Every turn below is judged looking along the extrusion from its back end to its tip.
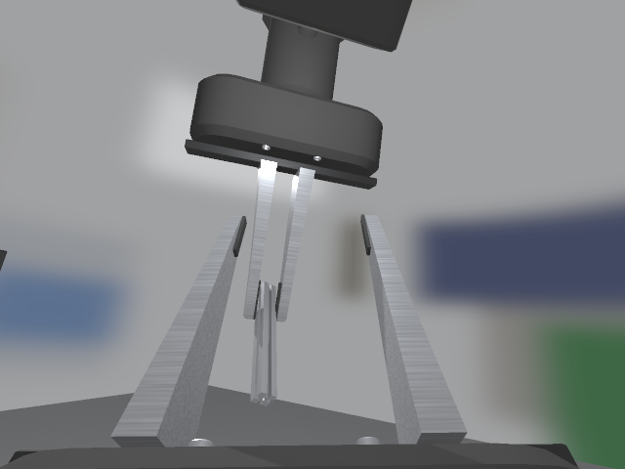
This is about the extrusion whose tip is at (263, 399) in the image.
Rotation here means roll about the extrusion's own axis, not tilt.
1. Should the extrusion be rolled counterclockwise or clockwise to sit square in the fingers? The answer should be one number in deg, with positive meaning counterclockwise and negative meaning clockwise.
-25
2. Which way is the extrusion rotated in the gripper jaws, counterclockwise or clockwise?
counterclockwise
